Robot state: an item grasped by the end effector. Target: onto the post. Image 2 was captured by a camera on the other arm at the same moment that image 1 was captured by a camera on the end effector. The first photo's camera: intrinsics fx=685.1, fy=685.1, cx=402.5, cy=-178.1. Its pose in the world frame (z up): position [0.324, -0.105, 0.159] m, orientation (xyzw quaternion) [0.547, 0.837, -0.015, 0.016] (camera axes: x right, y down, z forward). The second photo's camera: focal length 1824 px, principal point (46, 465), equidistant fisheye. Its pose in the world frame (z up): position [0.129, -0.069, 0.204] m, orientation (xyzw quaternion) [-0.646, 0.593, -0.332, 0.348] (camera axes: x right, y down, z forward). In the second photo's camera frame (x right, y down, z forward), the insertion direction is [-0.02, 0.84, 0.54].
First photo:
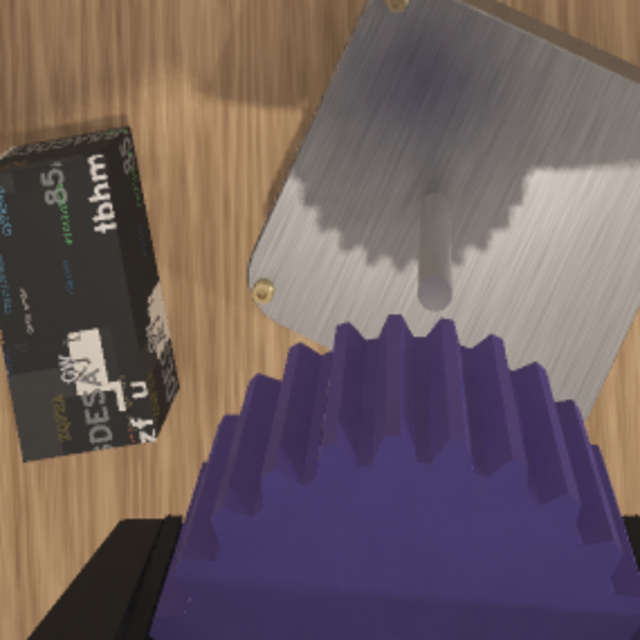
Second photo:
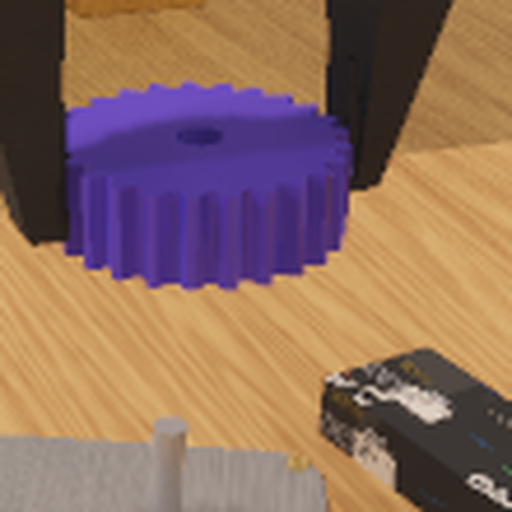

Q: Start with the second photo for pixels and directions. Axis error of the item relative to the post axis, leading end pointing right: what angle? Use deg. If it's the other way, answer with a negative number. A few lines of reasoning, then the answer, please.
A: Leading end at (198, 223)
10 mm back along its center line: (199, 167)
If it were straight, that would be at (202, 167)
The difference has a component of 2.7 px left
At about 6.27 px/mm, that's 2.7 / 6.27 = 0.4 mm
Its back end leans asin(0.4 / 10) = 2° that way, so its leading end points right
Answer: 2
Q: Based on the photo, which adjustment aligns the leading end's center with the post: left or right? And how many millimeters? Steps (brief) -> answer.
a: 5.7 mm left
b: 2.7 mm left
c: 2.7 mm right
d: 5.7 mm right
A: Leading end at (198, 223), post at (170, 425)
Gap along the axis ≈ 36.6 mm
Pushed straight on, it lands at (186, 417)
Its miss has a component of 15.7 px right
Scale that way ≈ 5.84 px/mm
Offset = 15.7 / 5.84 = 2.7 mm
Answer: b
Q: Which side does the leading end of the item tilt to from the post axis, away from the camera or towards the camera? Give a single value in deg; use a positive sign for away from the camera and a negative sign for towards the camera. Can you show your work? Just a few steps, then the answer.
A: If it were straight, the item would be seen about 65° from end-on
It's seen about 65° from end-on
Its back end leans 65 - 65 = 0°
Answer: 0
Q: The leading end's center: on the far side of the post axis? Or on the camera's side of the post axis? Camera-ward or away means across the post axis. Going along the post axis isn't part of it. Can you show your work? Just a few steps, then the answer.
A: The second photo: leading end at (198, 223), post at (170, 425)
The first photo: leading end at (403, 524), post at (435, 293)
Let g be the gap along the axis, d the offset away from the second photo's camera, and s the offset to the right in the second photo
s ≈ 2.7 mm
In the second photo it looks 32.9 mm out along the axis: 0.86 g + 0.52 d = 32.9
In the first photo it looks -3.7 mm across the axis (right is positive): -0.42 d - 0.91 s = -3.7
Solving: g = 36.5 mm, d = 3.0 mm
Answer: Far side
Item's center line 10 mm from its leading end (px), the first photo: (403, 627)
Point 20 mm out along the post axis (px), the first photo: (435, 392)
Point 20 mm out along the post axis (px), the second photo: (176, 321)
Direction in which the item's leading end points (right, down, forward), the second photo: [0.03, 0.84, 0.54]
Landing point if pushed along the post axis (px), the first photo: (412, 302)
